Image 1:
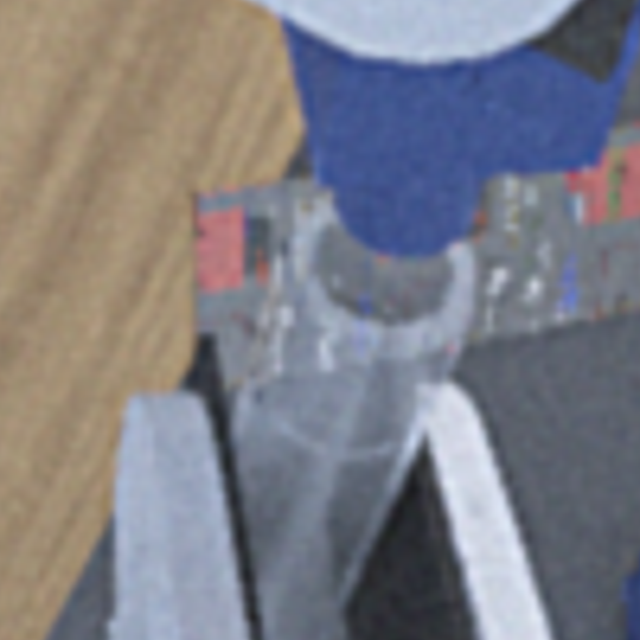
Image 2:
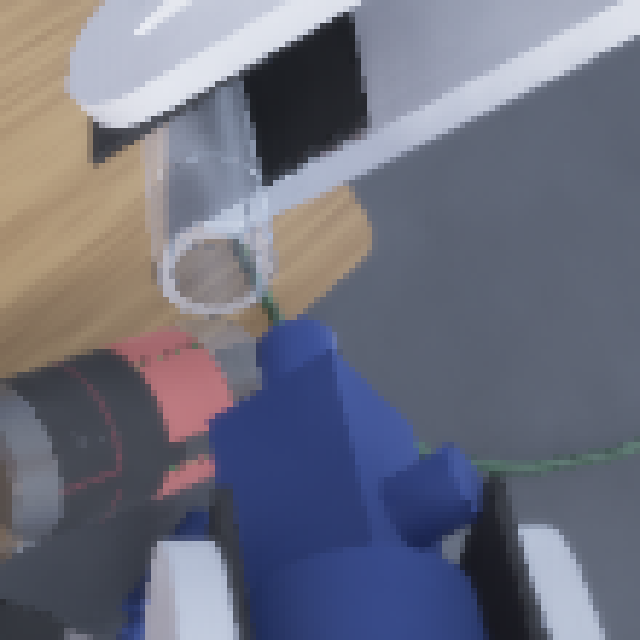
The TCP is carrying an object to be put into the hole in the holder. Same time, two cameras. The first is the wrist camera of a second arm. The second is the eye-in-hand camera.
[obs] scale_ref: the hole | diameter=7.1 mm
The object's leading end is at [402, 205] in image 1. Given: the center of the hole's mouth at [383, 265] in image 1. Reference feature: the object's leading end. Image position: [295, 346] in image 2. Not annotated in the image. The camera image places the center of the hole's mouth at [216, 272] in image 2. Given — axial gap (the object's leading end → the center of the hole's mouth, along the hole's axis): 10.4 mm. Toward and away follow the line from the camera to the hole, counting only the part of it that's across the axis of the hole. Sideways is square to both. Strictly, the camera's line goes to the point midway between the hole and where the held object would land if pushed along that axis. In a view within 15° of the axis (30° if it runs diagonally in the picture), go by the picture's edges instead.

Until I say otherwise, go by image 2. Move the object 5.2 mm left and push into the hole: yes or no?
No. Tilt the object's tail end 4° towards the camera, pivoting on its tip. Then make that move, and guide it straight in.
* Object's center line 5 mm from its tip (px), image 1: [420, 125]
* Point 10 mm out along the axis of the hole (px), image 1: [429, 128]
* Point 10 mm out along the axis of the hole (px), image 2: [227, 355]
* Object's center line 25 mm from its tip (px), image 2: [348, 615]
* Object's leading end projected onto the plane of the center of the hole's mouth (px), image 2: [279, 259]
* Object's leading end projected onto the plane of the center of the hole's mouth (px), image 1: [353, 346]
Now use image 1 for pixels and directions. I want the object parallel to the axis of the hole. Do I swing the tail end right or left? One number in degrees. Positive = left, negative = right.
-4
